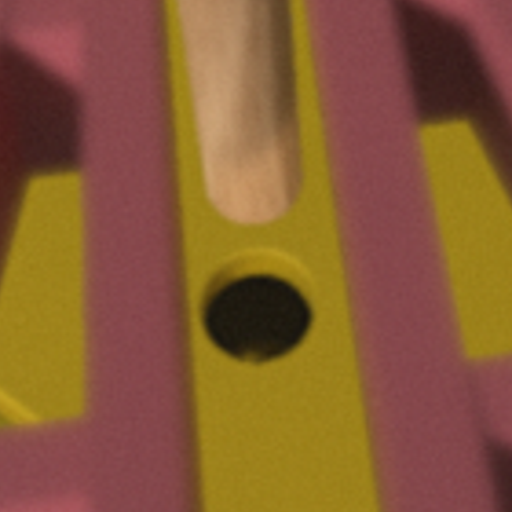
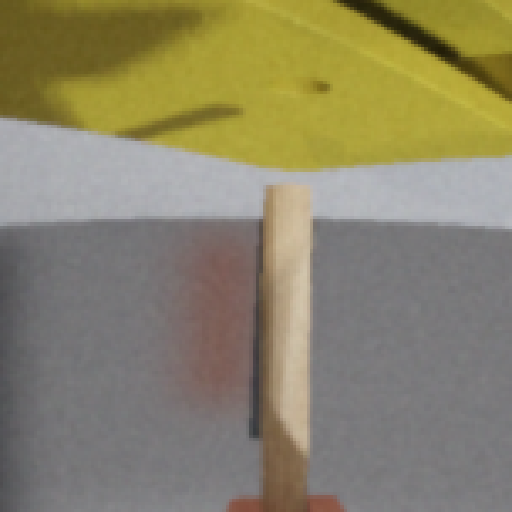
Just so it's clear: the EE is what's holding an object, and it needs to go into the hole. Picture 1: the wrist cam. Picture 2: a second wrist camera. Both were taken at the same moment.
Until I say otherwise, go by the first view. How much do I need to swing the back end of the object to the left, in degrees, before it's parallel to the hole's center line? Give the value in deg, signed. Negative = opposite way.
-2

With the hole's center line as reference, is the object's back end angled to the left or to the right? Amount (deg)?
left, 2°

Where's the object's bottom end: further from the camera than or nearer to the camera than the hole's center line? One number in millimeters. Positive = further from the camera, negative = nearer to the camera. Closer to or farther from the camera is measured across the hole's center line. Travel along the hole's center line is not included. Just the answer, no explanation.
4

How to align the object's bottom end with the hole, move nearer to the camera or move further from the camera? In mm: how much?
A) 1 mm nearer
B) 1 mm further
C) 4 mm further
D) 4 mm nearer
D
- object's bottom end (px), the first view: (254, 178)
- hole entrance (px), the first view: (258, 304)
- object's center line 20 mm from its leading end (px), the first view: (238, 37)
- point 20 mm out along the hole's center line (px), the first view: (257, 191)
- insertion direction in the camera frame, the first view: [-0.08, 0.58, 0.81]
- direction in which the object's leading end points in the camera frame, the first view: [-0.03, 0.59, 0.81]
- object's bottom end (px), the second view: (288, 187)
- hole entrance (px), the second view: (298, 87)
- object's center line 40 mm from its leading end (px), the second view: (284, 476)
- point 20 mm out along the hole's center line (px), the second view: (288, 232)
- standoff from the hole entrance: 13 mm
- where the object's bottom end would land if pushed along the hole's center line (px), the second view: (295, 94)
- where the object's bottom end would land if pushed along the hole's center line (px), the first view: (255, 254)

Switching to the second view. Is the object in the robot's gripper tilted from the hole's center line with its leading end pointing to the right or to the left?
left

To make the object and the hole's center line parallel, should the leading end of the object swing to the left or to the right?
right

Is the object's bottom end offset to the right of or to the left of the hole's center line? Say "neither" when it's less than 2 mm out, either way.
neither
